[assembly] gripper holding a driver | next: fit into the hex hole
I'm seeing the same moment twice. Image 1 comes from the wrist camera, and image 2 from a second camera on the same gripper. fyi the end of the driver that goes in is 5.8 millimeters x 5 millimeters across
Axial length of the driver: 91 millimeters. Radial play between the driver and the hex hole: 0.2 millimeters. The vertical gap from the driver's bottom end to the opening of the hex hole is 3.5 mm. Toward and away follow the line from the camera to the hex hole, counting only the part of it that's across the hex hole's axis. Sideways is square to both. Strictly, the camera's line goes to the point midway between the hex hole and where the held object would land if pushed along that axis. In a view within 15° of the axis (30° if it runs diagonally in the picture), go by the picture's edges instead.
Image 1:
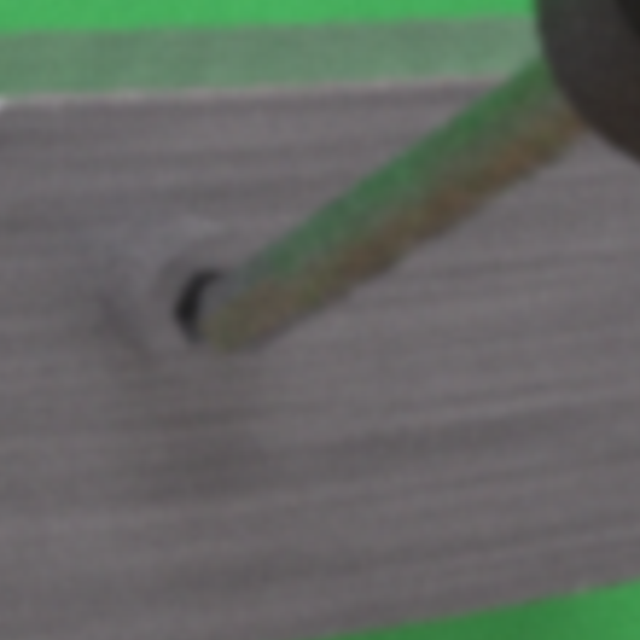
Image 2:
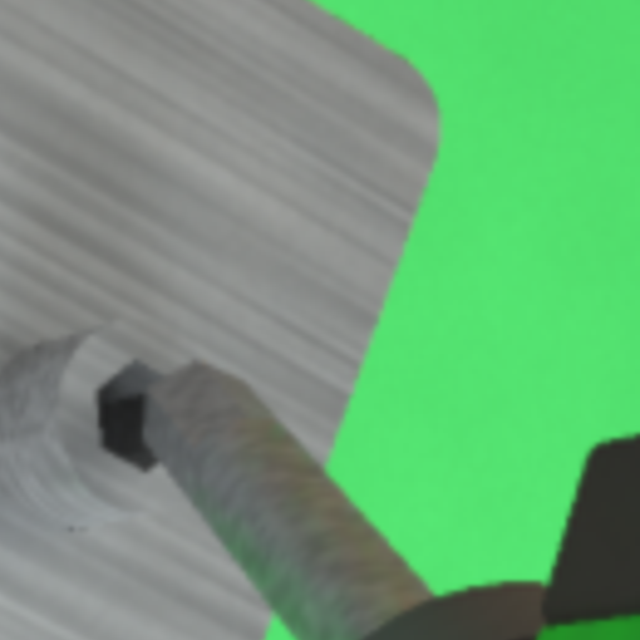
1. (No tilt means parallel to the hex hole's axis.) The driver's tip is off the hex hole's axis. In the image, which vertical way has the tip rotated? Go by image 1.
Down
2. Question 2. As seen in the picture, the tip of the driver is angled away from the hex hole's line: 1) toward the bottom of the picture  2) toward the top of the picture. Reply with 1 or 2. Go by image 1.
1
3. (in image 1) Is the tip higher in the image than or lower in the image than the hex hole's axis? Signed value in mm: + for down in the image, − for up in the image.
0.4
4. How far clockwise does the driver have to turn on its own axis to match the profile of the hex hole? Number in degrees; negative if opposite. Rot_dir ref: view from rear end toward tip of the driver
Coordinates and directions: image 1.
3
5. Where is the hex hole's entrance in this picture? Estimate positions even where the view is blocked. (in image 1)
[211, 306]
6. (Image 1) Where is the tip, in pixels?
[227, 321]
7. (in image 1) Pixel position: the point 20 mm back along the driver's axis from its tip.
[394, 213]
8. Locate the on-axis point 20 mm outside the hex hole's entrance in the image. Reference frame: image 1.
[360, 386]
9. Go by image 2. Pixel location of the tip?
[191, 408]
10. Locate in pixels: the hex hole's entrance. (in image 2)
[140, 415]
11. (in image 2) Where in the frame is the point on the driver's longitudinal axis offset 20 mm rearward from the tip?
[303, 543]
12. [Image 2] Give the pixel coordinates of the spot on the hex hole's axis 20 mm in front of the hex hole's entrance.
[403, 348]
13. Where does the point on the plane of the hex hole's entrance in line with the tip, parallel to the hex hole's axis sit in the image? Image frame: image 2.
[149, 419]
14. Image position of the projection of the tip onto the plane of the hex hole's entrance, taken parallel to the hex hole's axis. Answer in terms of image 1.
[203, 308]
